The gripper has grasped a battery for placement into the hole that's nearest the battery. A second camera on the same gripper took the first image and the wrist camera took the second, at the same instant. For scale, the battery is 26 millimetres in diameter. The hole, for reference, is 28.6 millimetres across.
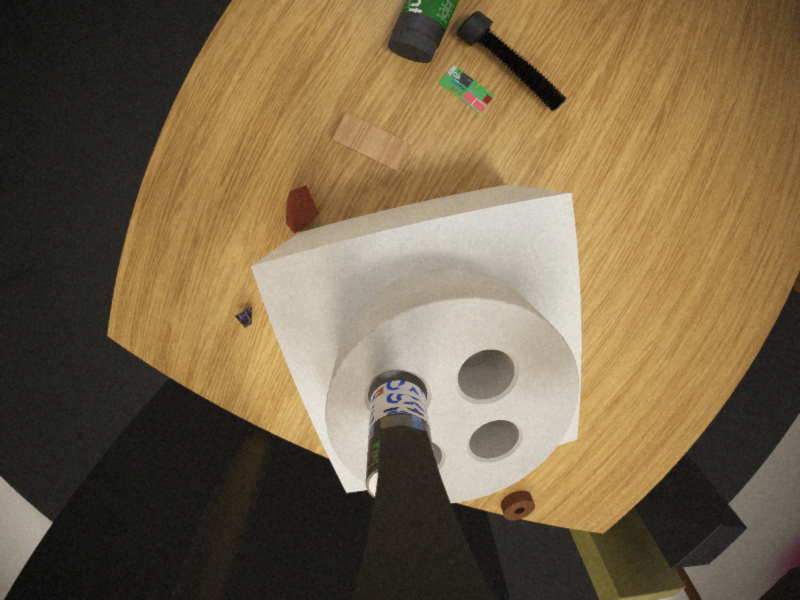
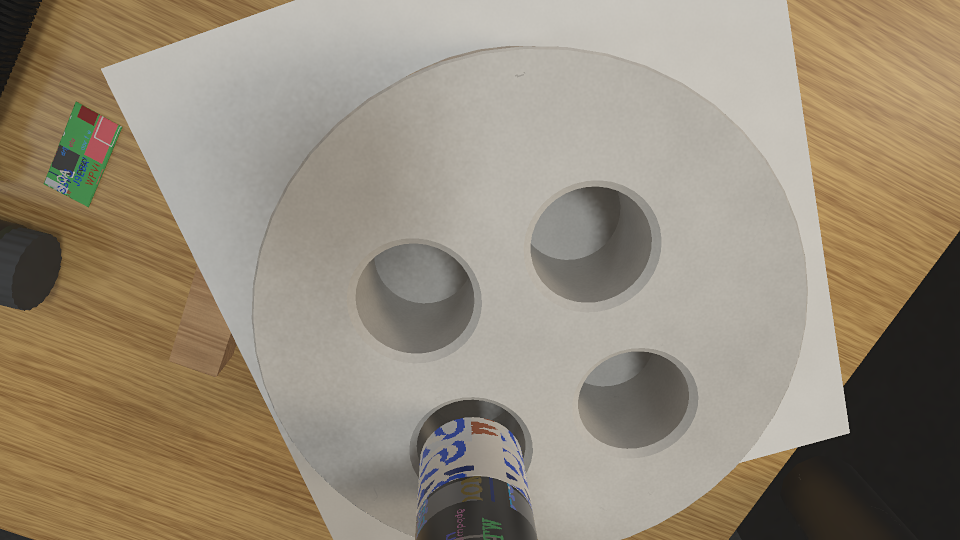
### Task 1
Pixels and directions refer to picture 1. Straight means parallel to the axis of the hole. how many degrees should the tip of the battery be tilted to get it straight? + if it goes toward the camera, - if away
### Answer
-2°
